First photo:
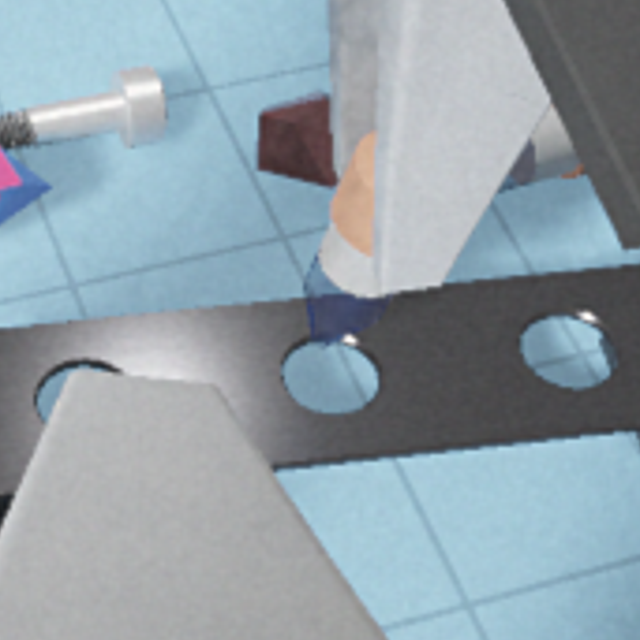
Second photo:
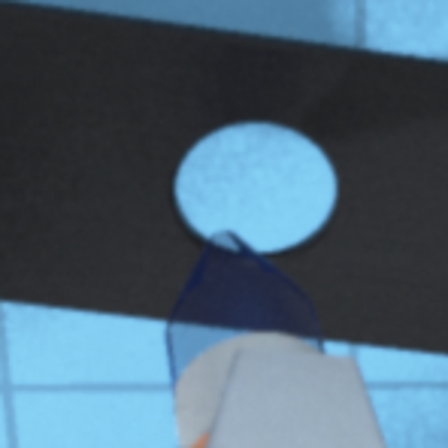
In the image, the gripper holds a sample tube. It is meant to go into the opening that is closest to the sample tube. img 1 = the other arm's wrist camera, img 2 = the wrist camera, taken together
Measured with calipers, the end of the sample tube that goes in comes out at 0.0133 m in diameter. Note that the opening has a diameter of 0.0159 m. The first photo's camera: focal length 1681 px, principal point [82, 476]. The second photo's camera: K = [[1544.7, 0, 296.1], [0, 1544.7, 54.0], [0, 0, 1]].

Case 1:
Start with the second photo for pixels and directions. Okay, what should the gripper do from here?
Tilt the sample tube's tail end 9° left and 4° toward the camera, pivoting on its tip. Shift the sample tube 2.9 mm right. Then push it straight in.
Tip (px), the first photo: [321, 339]
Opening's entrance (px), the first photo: [331, 373]
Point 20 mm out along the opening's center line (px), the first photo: [349, 296]
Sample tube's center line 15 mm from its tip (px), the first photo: [351, 282]
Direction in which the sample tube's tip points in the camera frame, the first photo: [-0.19, 0.53, 0.83]
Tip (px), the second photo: [223, 244]
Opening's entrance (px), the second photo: [255, 196]
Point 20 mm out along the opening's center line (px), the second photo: [252, 321]
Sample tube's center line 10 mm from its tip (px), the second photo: [238, 315]
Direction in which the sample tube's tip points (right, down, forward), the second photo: [-0.17, -0.52, 0.84]
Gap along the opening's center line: 9.2 mm
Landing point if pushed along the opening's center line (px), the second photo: [226, 190]
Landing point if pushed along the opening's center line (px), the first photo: [313, 374]
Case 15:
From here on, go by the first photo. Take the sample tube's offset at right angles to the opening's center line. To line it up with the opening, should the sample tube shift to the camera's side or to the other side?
the other side
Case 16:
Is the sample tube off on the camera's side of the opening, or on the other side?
the camera's side
